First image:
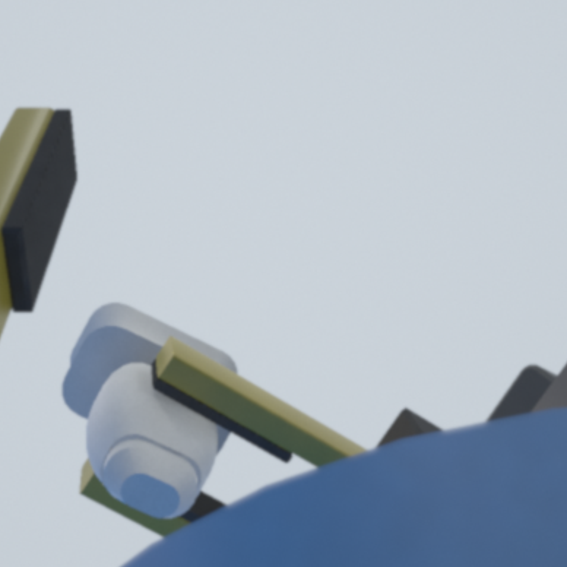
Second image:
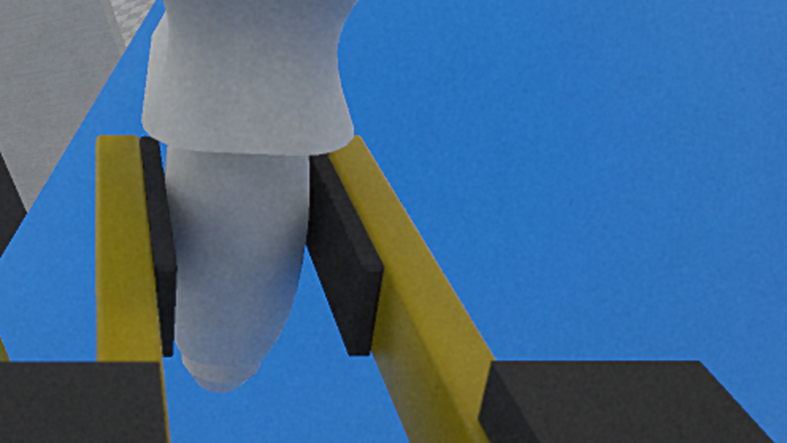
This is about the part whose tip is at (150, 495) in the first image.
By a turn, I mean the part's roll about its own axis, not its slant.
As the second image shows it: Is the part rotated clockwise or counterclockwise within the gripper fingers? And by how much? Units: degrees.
clockwise, 5 degrees
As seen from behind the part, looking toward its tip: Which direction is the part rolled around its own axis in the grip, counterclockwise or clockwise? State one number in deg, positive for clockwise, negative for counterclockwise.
+5
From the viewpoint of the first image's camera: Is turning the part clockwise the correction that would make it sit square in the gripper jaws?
yes
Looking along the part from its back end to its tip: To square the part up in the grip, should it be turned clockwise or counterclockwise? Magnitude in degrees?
counterclockwise, 5 degrees
